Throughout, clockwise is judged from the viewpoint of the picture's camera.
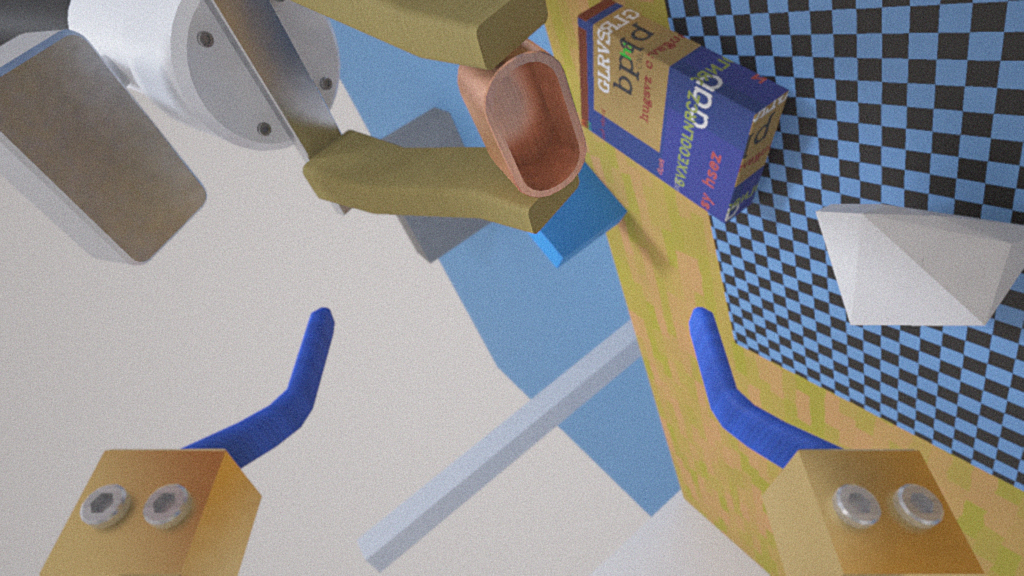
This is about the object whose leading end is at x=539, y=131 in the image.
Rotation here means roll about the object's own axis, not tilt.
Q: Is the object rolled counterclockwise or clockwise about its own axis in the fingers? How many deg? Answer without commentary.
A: counterclockwise, 7°
